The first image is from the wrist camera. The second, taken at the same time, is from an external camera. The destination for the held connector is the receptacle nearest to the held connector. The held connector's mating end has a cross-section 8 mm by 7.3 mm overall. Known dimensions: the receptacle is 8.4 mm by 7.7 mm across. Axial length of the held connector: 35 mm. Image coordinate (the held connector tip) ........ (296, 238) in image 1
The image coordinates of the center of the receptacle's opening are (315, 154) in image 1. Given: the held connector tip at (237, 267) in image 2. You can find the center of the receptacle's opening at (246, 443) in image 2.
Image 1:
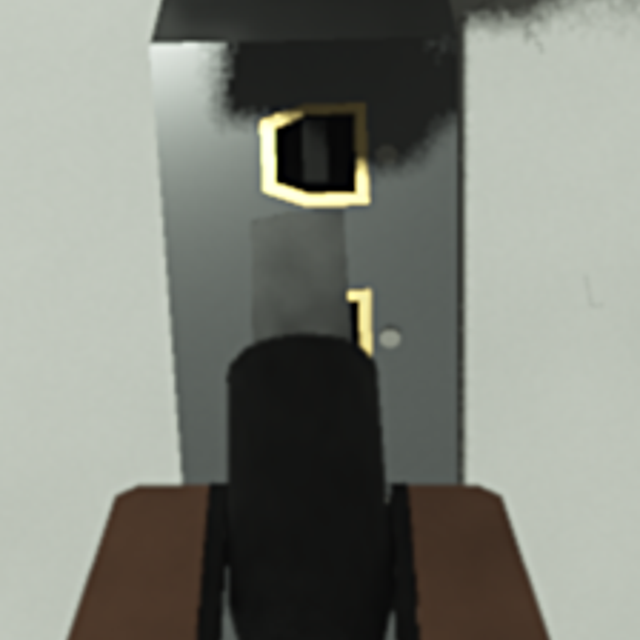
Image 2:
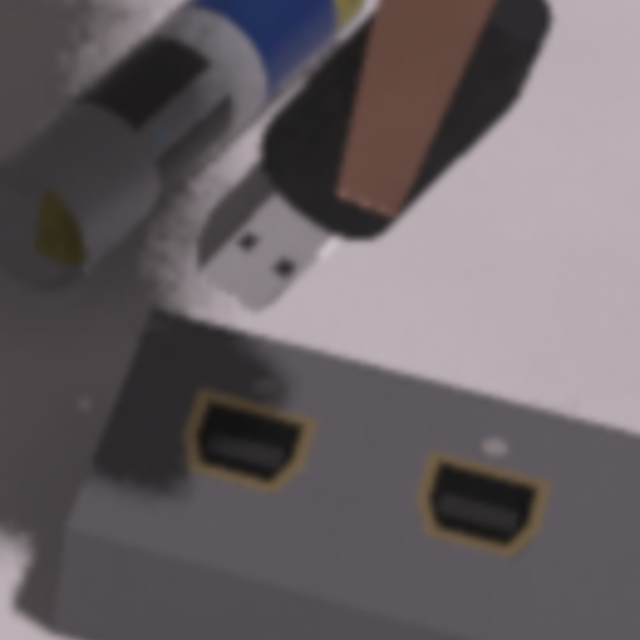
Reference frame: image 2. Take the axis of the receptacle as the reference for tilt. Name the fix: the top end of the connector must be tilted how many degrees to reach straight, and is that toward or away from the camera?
2 degrees away from the camera
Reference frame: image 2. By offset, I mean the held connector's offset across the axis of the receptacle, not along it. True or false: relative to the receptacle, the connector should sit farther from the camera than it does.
True
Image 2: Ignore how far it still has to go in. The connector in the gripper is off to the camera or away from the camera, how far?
To the camera, 1.0 mm.
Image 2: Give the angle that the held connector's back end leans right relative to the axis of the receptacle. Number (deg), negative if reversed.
27
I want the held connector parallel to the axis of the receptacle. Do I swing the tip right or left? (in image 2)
Right
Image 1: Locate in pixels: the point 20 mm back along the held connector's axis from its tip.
(305, 473)
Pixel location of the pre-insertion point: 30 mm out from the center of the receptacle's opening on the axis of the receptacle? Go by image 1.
(315, 336)
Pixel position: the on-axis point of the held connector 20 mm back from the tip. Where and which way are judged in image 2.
(382, 119)
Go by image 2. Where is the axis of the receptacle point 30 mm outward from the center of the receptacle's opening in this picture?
(292, 172)
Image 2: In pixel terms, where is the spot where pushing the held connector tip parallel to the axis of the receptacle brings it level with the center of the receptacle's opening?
(209, 445)
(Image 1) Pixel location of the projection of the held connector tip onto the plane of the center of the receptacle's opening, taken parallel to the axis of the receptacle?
(298, 127)
